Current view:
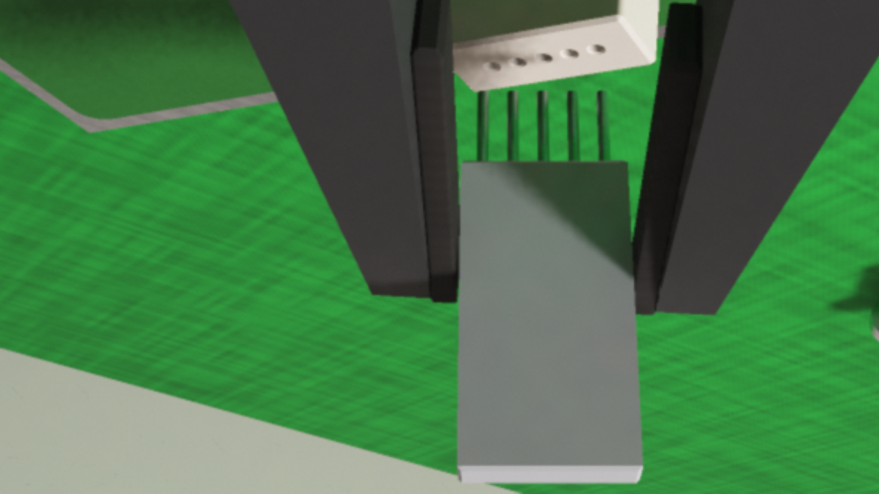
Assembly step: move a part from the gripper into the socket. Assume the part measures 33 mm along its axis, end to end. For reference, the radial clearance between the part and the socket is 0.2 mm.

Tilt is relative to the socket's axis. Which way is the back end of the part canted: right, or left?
It's canted right.

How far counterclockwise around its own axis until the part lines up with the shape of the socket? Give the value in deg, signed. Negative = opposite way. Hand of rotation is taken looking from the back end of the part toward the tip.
26

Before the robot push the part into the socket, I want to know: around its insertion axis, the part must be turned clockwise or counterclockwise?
Counterclockwise

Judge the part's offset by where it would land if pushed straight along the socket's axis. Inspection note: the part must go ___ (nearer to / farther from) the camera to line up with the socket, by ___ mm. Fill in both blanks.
Farther from, 2 mm

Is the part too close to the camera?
Yes.

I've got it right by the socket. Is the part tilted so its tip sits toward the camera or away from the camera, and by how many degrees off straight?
Tip away from the camera, 2°

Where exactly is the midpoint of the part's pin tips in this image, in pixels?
x=542, y=93

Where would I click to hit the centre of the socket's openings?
x=543, y=58

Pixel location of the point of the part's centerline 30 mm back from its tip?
x=548, y=434

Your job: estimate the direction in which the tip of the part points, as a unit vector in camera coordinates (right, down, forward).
[0.00, -0.86, 0.50]

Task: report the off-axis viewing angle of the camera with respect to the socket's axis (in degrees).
60°

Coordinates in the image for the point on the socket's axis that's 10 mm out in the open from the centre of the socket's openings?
x=533, y=159

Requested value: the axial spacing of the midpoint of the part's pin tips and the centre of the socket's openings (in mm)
5 mm

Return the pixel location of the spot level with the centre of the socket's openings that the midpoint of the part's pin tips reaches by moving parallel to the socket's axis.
x=546, y=47

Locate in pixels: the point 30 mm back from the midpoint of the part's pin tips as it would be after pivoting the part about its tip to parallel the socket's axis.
x=509, y=435

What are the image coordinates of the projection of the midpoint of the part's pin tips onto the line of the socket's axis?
x=538, y=103
